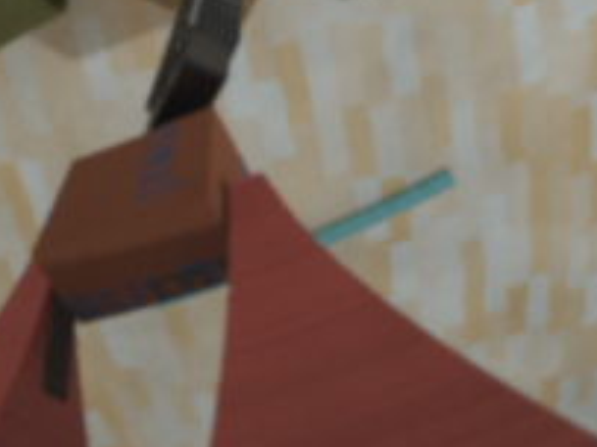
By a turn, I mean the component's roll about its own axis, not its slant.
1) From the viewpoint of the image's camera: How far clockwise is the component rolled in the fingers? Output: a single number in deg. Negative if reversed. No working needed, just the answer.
+3

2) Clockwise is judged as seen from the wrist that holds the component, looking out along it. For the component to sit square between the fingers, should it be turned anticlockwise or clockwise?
anticlockwise
